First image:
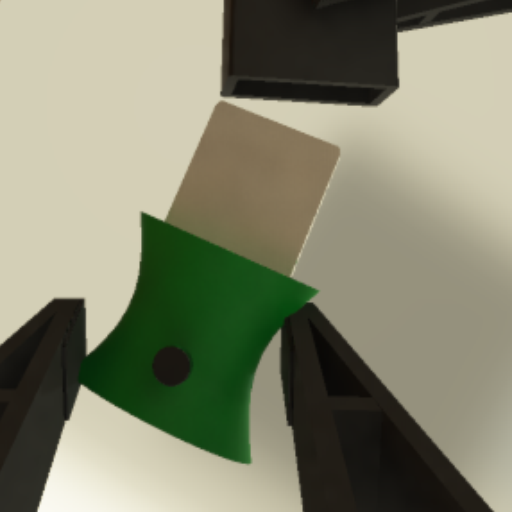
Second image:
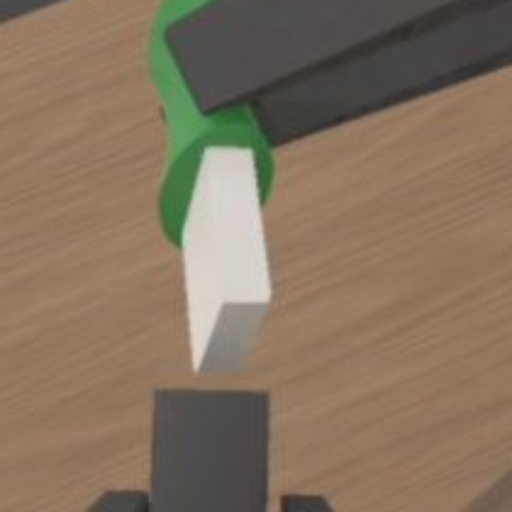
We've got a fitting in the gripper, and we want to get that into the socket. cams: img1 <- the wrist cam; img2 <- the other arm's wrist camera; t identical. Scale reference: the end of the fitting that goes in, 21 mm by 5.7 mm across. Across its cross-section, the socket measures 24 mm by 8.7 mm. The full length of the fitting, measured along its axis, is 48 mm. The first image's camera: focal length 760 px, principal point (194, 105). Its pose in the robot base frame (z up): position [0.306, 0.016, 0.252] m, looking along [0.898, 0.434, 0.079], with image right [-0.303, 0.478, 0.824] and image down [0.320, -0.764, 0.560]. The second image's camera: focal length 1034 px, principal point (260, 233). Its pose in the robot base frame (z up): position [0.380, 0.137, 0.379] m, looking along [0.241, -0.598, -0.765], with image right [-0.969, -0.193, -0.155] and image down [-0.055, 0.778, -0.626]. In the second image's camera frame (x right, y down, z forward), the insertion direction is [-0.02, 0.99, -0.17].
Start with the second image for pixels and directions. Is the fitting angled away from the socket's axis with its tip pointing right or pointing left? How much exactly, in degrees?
right, 6.9 degrees

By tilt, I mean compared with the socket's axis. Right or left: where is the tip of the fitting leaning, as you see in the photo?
right

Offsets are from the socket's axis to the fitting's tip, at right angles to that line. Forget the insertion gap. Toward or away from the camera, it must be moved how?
Toward the camera

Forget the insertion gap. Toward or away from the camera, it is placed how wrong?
Too far away from the camera

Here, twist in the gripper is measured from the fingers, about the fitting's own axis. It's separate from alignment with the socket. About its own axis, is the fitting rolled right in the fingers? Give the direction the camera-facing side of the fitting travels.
yes

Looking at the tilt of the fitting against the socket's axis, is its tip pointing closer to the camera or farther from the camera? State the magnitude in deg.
closer, 21.2 degrees

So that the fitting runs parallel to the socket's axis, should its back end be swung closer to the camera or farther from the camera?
closer

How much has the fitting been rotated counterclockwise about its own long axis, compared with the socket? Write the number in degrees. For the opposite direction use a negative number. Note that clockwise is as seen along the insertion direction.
13.1

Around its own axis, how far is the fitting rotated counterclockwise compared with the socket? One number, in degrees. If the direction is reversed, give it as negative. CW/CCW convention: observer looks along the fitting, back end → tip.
13.1
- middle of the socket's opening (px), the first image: (306, 91)
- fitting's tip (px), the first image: (280, 126)
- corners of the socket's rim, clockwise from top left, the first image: (238, 79), (386, 88), (370, 103), (231, 94)
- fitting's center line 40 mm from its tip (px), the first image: (179, 364)
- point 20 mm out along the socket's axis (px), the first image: (306, 213)
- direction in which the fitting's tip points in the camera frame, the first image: [0.40, -0.90, 0.15]
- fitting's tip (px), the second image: (230, 339)
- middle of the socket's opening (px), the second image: (217, 392)
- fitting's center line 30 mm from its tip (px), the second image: (209, 141)
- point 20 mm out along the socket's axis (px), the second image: (222, 223)
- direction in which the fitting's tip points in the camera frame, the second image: [0.11, 0.85, -0.51]
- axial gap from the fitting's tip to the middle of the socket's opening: 6.5 mm
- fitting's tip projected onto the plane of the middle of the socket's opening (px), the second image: (229, 393)
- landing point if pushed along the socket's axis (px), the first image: (280, 88)
